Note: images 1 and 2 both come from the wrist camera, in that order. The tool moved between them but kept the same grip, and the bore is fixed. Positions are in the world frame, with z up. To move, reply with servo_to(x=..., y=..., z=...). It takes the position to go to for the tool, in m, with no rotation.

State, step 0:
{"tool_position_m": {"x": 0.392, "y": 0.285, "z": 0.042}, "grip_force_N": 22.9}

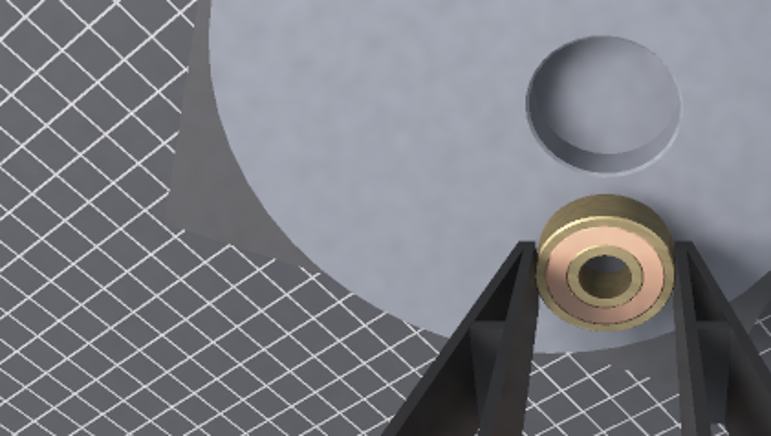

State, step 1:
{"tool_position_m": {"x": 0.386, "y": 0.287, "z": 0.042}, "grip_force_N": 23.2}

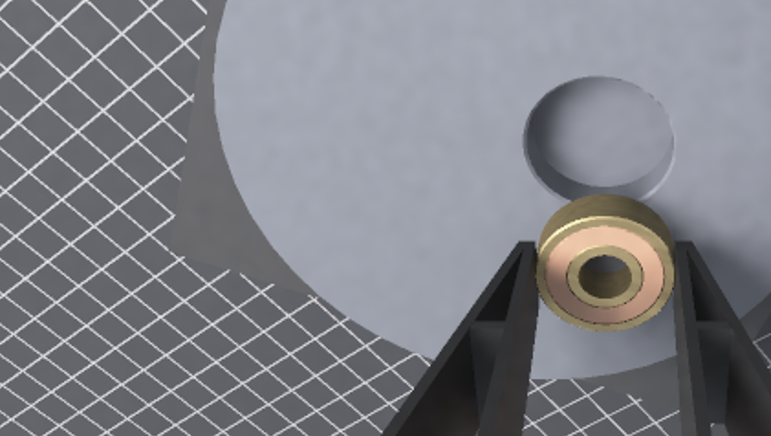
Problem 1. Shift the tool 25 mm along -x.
servo_to(x=0.361, y=0.287, z=0.042)
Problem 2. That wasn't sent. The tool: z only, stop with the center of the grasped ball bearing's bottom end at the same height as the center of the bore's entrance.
servo_to(x=0.386, y=0.287, z=0.040)
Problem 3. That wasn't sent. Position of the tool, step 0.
{"x": 0.392, "y": 0.285, "z": 0.042}
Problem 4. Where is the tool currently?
{"x": 0.386, "y": 0.287, "z": 0.042}
